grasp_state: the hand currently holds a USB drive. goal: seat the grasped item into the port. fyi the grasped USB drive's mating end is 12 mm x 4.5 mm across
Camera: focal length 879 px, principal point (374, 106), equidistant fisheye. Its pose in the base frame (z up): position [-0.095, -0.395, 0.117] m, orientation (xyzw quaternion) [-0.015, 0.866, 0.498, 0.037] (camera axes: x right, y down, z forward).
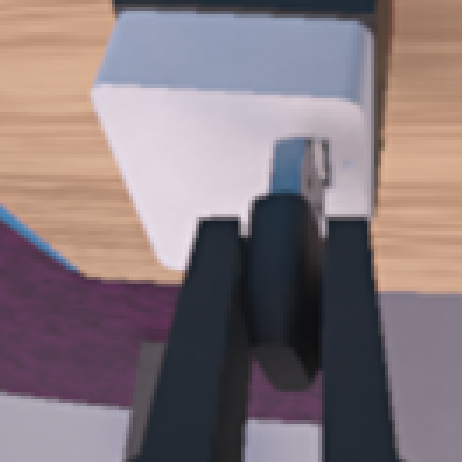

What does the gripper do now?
Tilt the USB drive's rear end 2 deg left and 9 deg away from the camera, pivoting on its tip. Roll it 11 deg clockwise, as seen from its rear end. Shift the USB drive 1.5 mm right and 7.2 mm away from the camera. Then slide it straight in.
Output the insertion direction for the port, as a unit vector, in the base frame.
[0.00, 0.13, -0.99]
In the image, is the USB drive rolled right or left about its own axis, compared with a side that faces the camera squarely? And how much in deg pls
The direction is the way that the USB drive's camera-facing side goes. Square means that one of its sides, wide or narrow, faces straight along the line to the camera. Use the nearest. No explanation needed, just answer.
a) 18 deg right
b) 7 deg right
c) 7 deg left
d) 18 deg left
d
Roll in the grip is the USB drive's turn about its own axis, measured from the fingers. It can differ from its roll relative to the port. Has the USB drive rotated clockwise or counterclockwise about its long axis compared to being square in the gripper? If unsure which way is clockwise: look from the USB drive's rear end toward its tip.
counterclockwise
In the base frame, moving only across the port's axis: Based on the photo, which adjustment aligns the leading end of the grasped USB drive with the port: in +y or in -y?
+y
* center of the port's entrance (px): (312, 163)
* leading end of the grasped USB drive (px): (301, 166)
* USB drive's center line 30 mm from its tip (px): (283, 355)
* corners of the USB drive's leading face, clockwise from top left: (273, 138), (306, 134), (327, 192), (296, 196)
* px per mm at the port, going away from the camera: 3.7
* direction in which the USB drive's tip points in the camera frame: [0.02, -0.69, 0.72]
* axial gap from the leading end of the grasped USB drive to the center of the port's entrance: 5.5 mm
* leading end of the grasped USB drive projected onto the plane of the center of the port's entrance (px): (306, 134)
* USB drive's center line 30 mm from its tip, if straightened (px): (270, 369)
